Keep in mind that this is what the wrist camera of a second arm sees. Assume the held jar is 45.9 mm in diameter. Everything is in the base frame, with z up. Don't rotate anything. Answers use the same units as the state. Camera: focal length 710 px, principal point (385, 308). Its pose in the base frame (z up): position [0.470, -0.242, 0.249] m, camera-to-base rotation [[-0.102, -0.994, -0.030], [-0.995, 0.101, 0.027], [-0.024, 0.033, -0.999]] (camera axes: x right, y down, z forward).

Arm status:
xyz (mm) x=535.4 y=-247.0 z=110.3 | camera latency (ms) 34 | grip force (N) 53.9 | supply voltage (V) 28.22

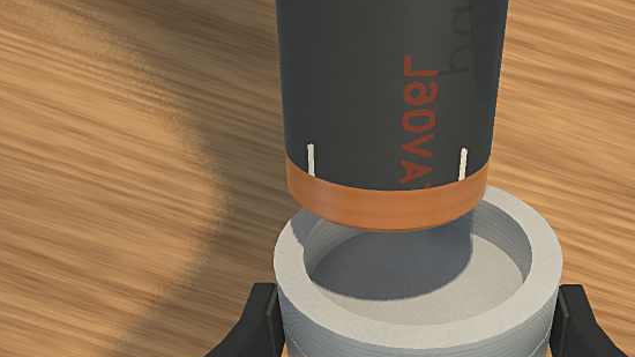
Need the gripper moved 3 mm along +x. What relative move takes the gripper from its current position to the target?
x=3.0 y=0.0 z=0.0
